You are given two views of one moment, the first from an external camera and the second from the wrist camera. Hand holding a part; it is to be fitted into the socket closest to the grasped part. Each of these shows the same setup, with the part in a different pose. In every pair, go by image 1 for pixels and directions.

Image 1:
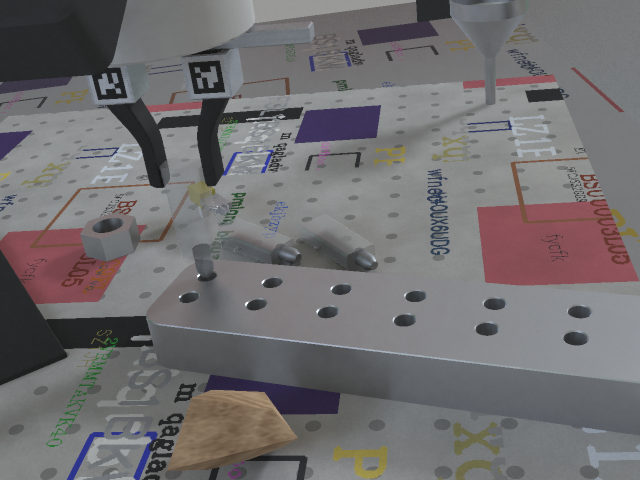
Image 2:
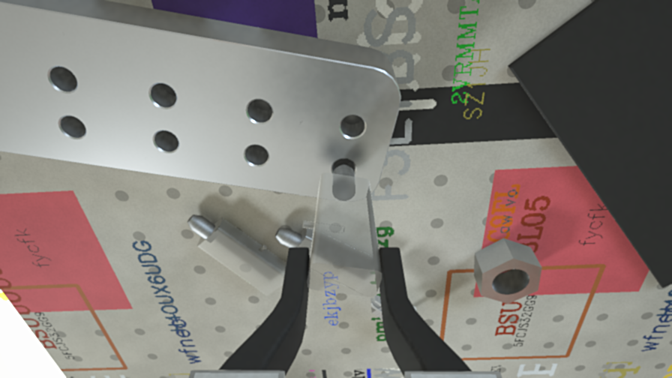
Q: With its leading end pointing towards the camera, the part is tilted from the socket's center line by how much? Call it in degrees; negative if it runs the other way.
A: 0

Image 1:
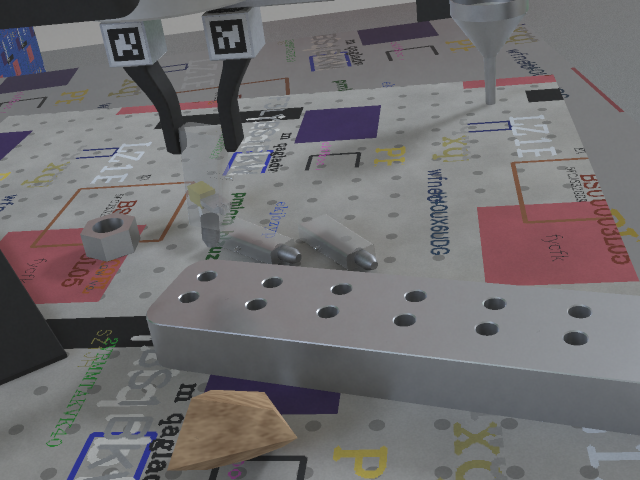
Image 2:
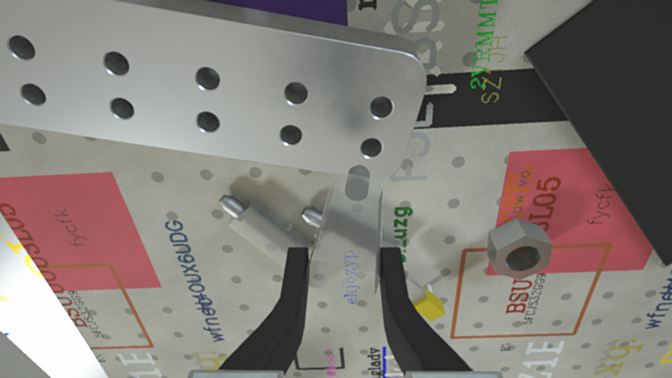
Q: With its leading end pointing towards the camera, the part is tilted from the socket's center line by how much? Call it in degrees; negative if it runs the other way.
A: -3

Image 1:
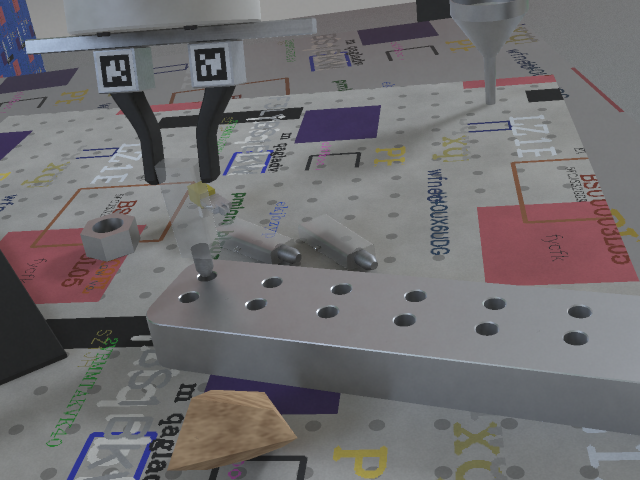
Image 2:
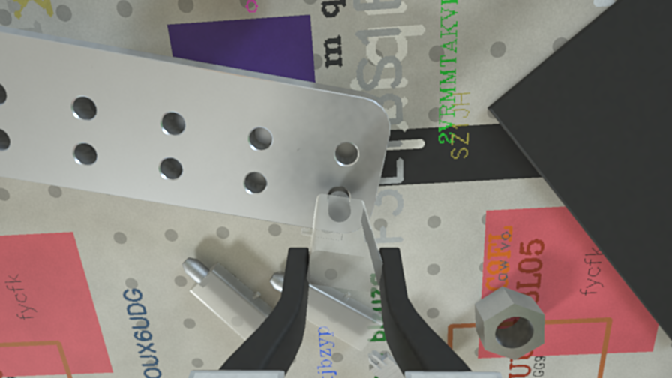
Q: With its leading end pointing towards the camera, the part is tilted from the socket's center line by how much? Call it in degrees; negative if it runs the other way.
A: +1

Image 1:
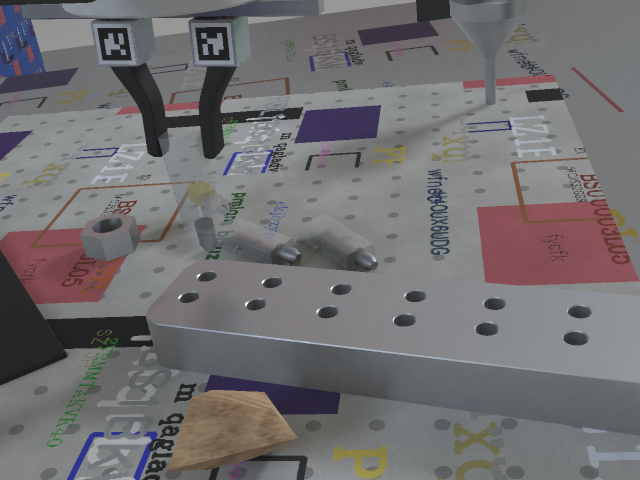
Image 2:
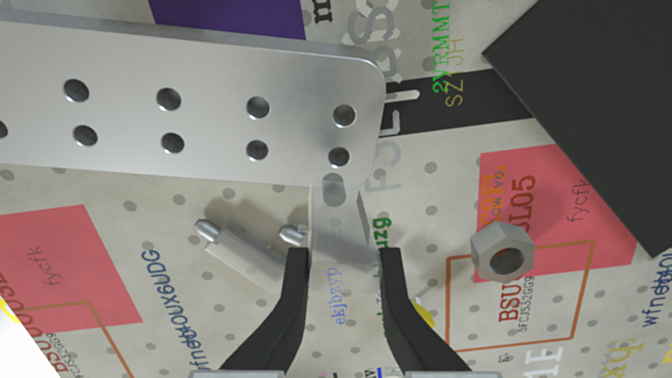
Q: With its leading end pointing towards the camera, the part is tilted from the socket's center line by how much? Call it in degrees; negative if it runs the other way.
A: +1

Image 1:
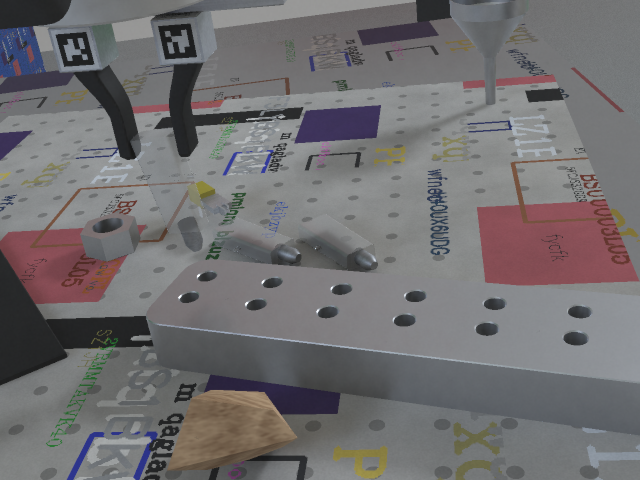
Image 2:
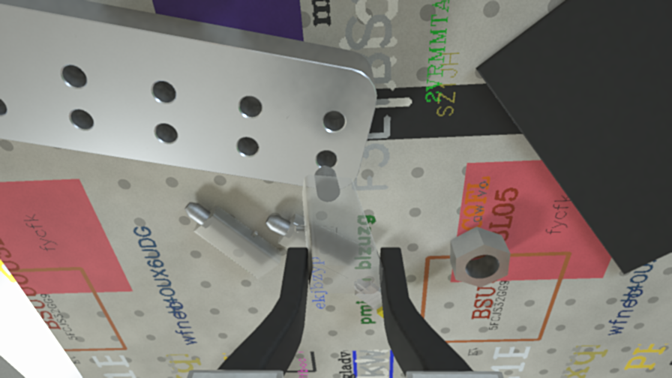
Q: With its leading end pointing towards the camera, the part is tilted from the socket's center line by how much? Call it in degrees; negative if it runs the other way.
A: +3
